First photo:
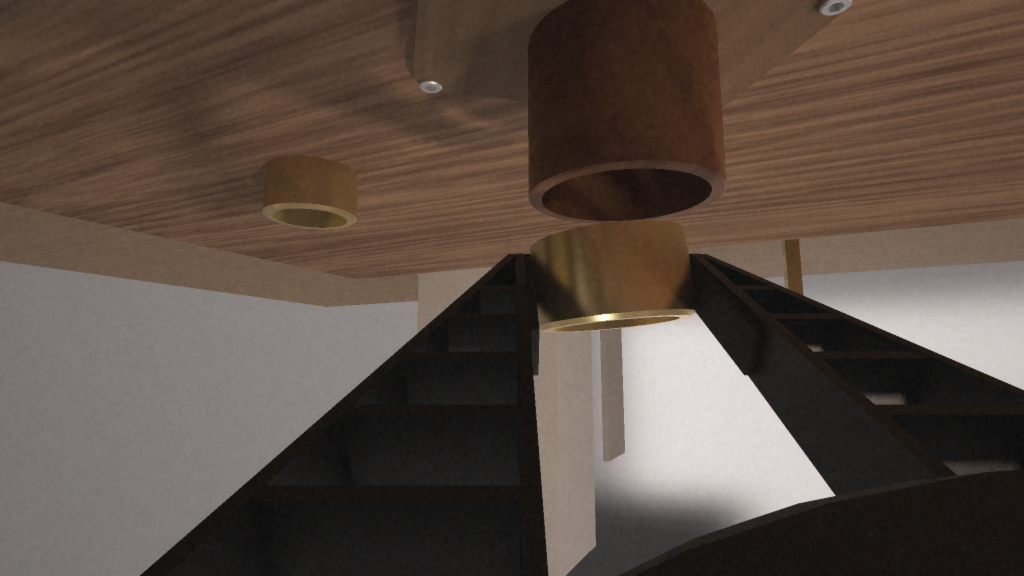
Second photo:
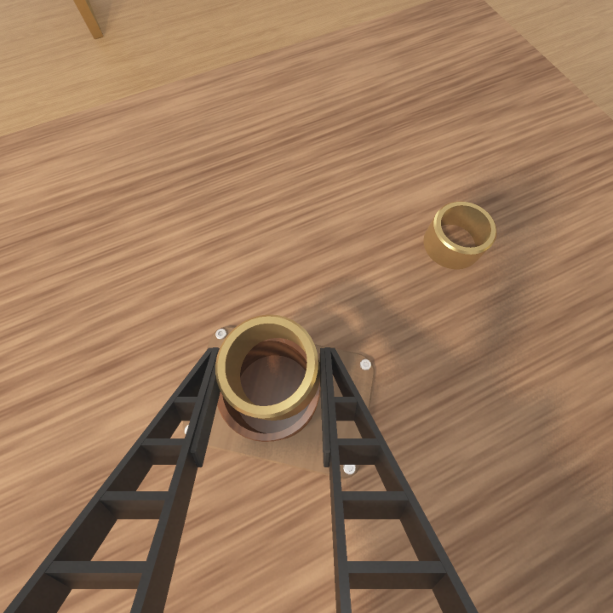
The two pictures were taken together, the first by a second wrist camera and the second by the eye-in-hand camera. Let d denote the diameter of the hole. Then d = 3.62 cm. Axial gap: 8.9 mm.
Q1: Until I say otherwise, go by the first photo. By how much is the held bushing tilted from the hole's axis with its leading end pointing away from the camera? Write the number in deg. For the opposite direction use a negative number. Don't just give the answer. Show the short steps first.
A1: Leading end at (605, 241)
10 mm back along its center line: (610, 286)
If it were straight, that would be at (607, 286)
The difference has a component of 0.1 px away from the camera
At about 0.69 px/mm, that's 0.1 / 0.69 = 0.1 mm
Its rear end leans asin(0.1 / 10) = 1° that way, so its leading end points towards the camera
So: -1
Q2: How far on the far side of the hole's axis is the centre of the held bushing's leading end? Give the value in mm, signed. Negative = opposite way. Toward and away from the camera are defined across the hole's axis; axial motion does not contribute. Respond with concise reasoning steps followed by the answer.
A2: Leading end at (605, 241), hole at (624, 198)
Gap along the axis ≈ 8.9 mm
Pushed straight in, it lands at (604, 203)
Its miss has a component of 3.4 px away from the camera
Scale that way ≈ 1.36 px/mm
Offset = 3.4 / 1.36 = 2.5 mm
So: 2.5
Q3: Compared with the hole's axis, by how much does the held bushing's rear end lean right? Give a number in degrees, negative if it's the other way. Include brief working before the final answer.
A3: Leading end at (605, 241)
10 mm back along its center line: (610, 286)
If it were straight, that would be at (607, 286)
The difference has a component of 3.9 px right
At about 4.62 px/mm, that's 3.9 / 4.62 = 0.8 mm
Its rear end leans asin(0.8 / 10) = 5° that way, so its leading end points left
So: 5
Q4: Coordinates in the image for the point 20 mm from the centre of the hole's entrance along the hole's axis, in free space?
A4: (627, 288)
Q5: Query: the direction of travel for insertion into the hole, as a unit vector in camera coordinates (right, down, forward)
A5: [0.00, -0.99, 0.15]
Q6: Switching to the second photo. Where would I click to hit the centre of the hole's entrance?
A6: (267, 384)
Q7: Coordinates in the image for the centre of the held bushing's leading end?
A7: (275, 372)
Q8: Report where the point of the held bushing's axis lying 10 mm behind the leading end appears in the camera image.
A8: (270, 367)
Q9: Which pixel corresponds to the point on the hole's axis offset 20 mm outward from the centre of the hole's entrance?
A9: (261, 376)
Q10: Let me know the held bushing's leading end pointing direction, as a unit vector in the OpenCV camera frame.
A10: [0.09, 0.35, 0.93]
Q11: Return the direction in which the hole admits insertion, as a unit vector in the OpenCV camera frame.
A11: [0.00, 0.35, 0.94]
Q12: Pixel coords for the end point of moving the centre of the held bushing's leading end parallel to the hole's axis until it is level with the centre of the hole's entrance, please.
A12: (277, 376)
